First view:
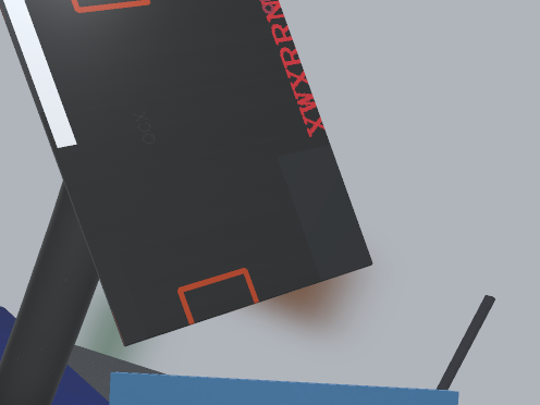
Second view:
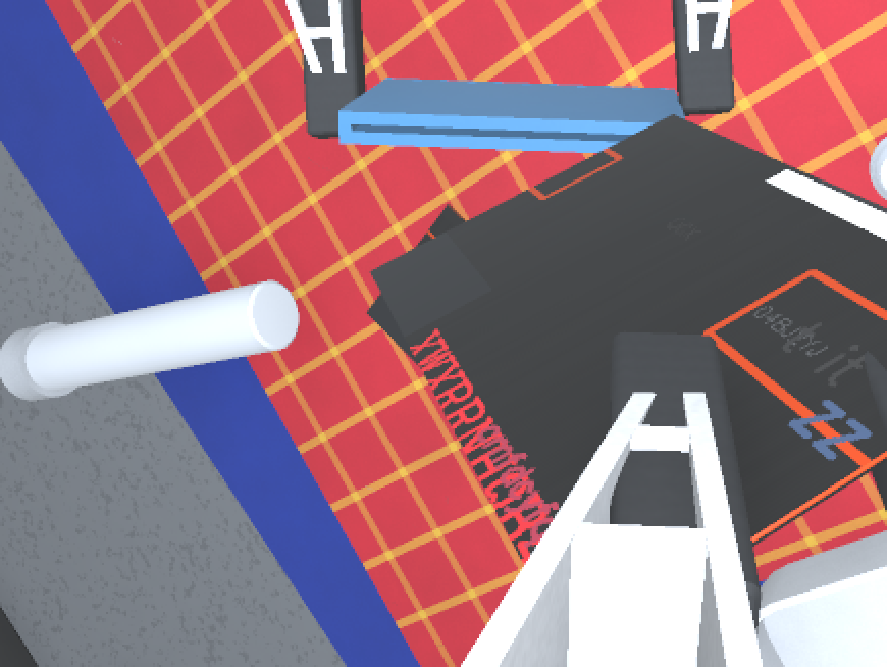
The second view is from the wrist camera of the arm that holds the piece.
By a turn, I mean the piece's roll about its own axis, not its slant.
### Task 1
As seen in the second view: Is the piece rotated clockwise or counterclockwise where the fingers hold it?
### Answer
counterclockwise
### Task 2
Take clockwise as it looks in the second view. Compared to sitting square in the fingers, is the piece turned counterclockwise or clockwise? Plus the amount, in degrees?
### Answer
24° counterclockwise
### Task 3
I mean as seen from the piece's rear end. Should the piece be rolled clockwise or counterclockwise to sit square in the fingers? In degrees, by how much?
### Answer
24° clockwise
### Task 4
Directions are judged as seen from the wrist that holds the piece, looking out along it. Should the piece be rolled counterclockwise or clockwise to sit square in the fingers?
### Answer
clockwise
